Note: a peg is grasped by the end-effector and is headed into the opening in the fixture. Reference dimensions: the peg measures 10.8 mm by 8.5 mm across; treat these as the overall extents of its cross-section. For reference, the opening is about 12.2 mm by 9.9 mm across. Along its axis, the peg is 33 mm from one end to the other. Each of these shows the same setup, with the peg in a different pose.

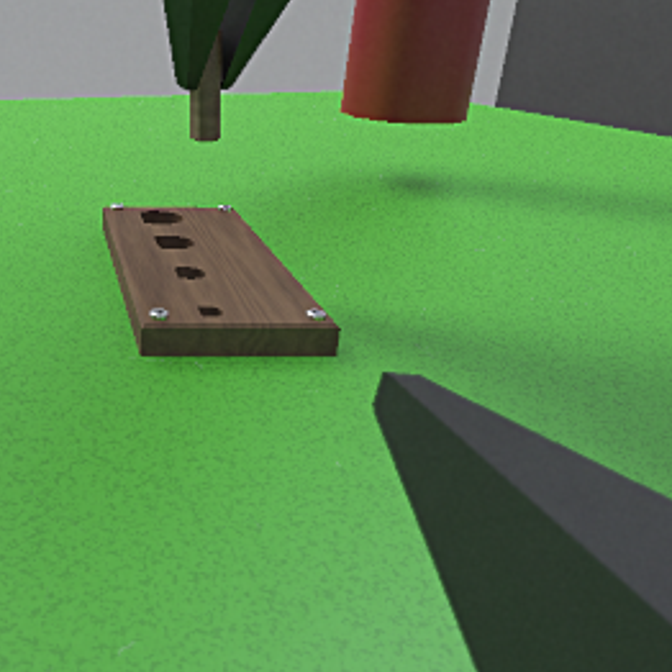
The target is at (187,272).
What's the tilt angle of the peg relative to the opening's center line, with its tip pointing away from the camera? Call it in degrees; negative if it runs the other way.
-2.0
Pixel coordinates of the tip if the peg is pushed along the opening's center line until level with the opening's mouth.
(193,261)
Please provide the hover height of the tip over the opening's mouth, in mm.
40.6 mm

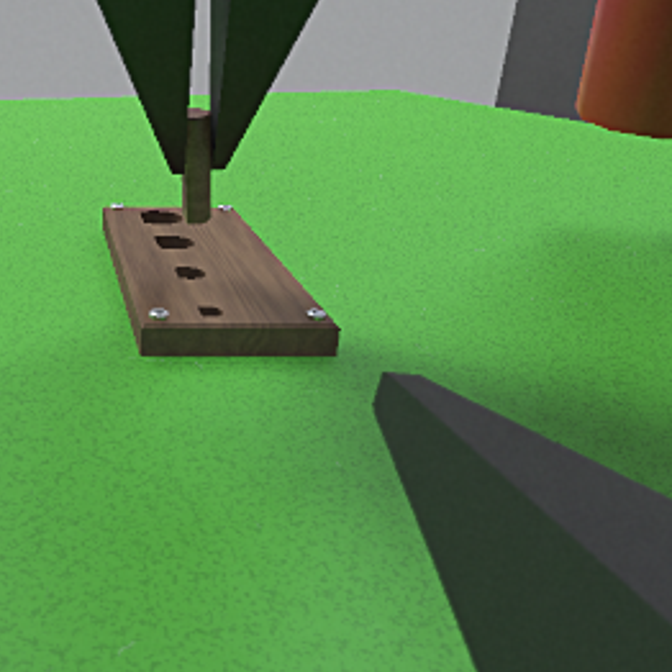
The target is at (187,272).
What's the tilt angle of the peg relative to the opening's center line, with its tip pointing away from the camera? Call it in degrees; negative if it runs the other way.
9.3
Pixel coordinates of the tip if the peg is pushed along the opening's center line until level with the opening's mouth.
(189,276)
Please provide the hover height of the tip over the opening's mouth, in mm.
19.2 mm

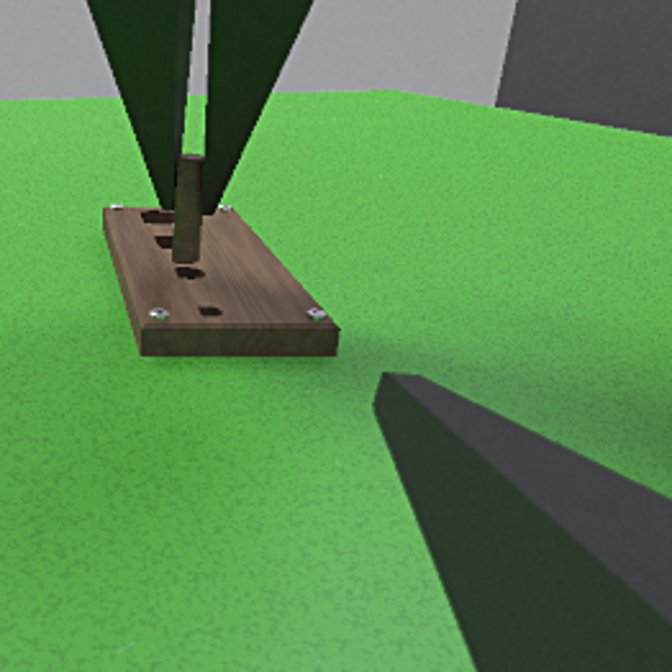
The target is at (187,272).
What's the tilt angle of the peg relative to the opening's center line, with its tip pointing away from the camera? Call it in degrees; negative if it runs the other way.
-0.9
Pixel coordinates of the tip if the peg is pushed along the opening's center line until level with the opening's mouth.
(181,272)
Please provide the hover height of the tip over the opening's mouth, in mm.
4.4 mm

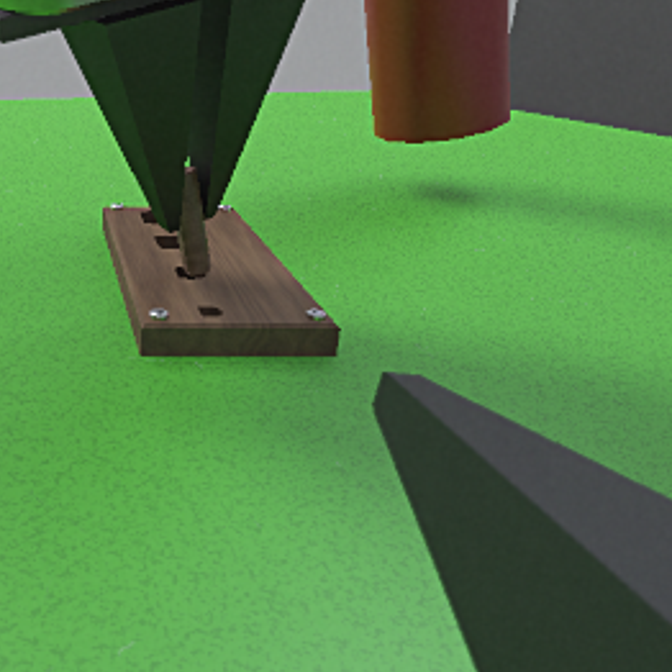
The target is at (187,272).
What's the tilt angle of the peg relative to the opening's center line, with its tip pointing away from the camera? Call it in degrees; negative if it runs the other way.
3.1
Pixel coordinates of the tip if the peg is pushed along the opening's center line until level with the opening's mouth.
(195,272)
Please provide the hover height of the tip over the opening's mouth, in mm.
0.8 mm

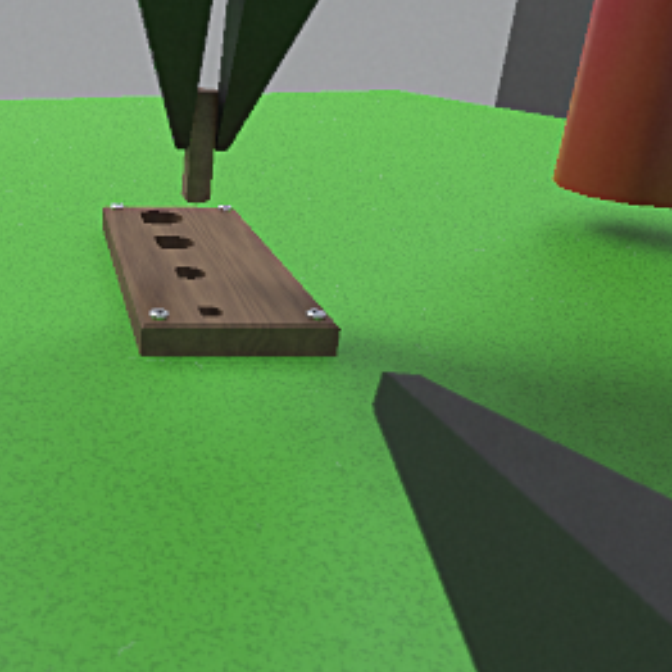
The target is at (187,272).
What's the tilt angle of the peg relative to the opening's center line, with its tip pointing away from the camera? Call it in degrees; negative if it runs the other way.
0.0
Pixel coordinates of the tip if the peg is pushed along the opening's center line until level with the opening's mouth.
(187,272)
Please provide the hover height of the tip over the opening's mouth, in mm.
24.3 mm

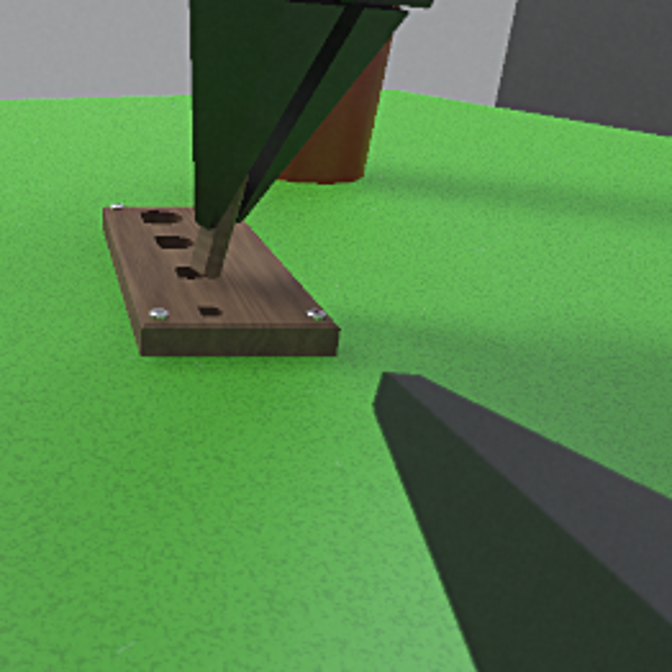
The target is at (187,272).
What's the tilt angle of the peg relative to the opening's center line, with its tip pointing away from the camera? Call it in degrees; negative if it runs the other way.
-3.4
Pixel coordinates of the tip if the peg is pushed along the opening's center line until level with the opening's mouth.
(203,275)
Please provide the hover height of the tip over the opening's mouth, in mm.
1.1 mm

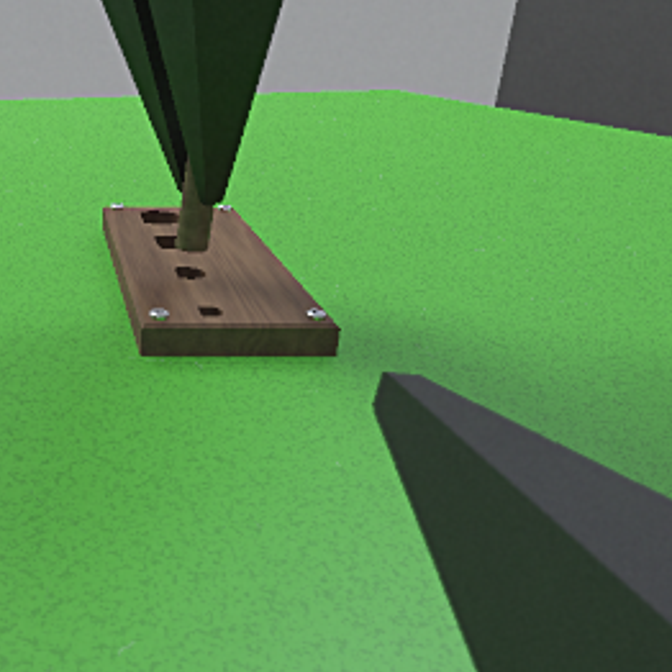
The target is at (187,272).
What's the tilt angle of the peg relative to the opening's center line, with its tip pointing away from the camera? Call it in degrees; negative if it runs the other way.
-0.8
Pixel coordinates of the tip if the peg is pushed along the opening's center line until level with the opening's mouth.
(188,276)
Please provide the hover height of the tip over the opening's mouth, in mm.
9.5 mm

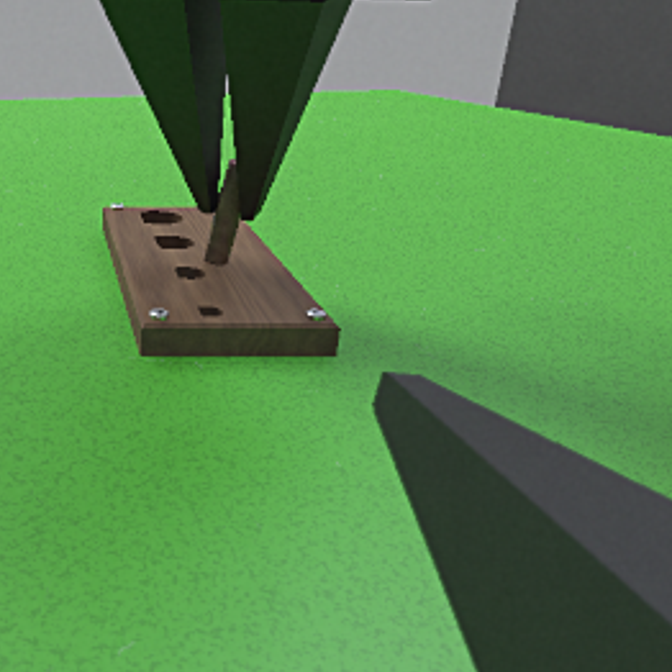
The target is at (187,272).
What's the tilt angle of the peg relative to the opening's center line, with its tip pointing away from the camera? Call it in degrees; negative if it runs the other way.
-2.2
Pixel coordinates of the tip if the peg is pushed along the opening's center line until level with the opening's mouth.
(211,263)
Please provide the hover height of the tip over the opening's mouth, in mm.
1.0 mm
